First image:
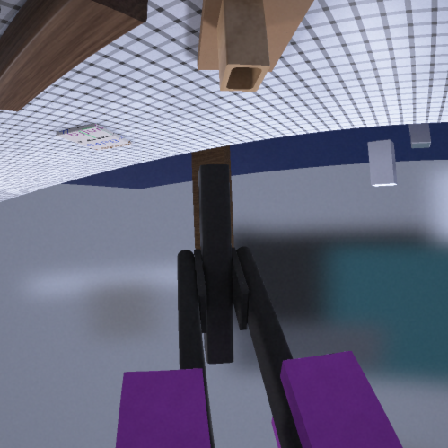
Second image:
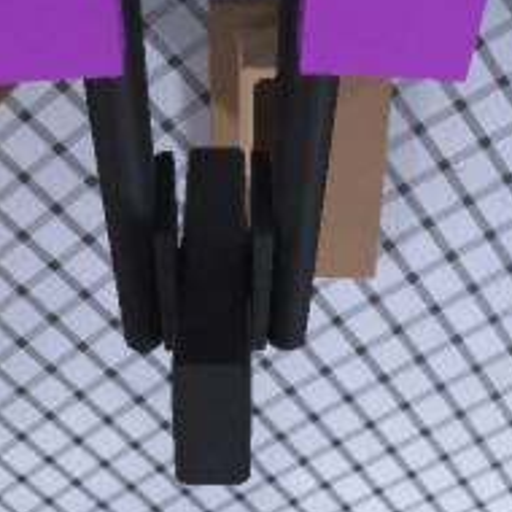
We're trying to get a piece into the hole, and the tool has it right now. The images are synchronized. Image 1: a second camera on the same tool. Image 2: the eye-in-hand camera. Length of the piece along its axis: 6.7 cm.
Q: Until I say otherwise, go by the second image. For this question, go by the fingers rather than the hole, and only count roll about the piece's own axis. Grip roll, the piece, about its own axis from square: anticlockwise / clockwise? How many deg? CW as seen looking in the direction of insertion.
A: 0.0°
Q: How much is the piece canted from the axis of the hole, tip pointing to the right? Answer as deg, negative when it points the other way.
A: 0.6
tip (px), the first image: (212, 169)
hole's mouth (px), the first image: (243, 79)
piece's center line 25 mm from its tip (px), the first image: (214, 239)
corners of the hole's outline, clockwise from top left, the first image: (232, 67), (263, 68), (252, 89), (225, 89)
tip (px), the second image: (217, 195)
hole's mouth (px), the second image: (280, 123)
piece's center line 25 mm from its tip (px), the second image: (215, 262)
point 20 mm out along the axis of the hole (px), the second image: (285, 160)
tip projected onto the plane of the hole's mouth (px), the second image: (216, 126)
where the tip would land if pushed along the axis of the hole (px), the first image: (209, 79)
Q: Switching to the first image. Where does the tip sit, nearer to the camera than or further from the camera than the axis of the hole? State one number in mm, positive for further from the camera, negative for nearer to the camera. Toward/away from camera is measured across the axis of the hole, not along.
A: -1.2
